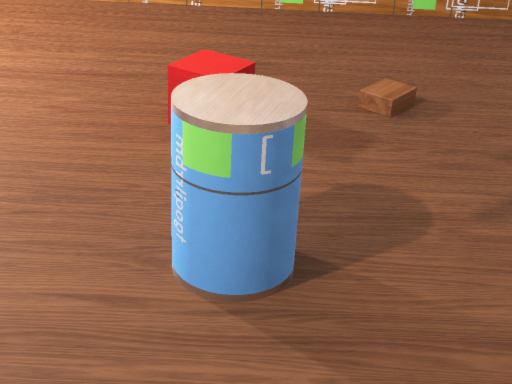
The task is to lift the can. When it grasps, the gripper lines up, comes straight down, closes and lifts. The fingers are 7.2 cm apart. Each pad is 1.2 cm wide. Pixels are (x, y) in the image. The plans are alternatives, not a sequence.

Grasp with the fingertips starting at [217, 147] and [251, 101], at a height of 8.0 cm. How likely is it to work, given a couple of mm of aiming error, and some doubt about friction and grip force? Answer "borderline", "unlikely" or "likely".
unlikely

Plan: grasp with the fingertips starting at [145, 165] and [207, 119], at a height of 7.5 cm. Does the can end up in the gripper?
No.
